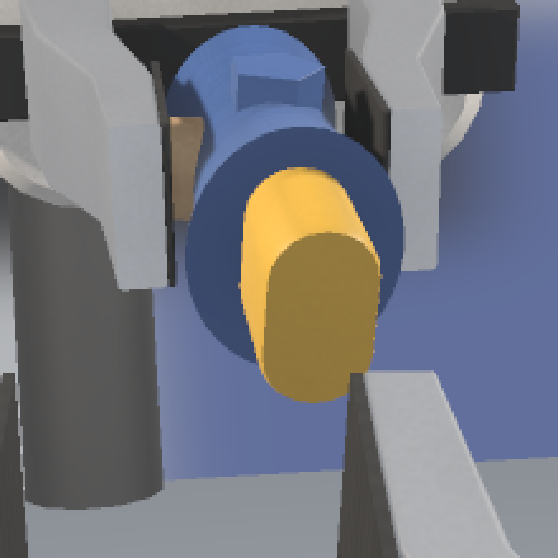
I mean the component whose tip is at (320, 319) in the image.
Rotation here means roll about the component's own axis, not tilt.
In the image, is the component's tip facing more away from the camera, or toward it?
Toward
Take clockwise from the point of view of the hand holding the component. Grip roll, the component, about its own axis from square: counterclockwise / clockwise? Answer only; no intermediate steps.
Counterclockwise
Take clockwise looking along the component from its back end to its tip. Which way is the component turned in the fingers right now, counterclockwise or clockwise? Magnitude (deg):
Counterclockwise, 5°
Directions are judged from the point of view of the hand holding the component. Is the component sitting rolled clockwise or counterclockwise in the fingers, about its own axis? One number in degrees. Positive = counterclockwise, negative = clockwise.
5
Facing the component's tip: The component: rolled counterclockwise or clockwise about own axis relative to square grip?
Clockwise
